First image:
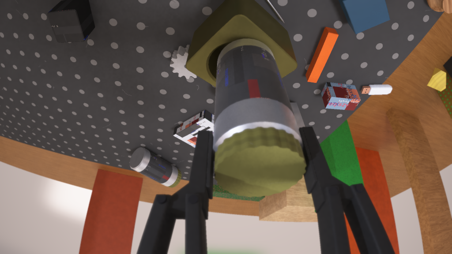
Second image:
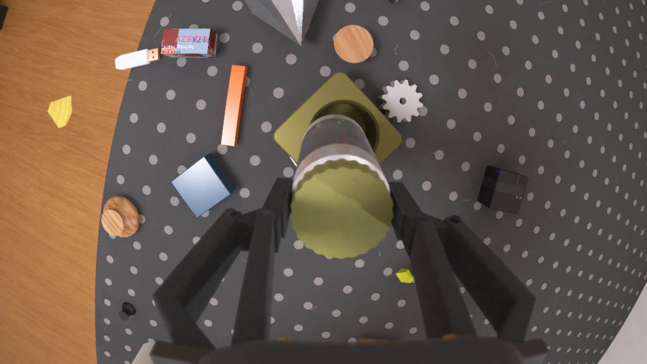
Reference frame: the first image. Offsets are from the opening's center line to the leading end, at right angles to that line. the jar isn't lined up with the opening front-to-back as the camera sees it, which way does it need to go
back, away from the camera

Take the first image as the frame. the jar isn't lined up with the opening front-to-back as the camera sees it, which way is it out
forward, toward the camera

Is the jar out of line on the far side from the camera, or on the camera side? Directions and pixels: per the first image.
On the camera side, 7.7 mm.

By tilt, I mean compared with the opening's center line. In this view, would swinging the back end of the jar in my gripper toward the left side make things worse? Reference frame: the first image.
No

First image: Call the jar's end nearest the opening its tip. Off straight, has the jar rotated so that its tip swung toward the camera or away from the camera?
Away from the camera

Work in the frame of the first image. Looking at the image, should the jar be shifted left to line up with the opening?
Yes

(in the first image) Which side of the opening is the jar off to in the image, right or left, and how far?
Right, 8.0 mm
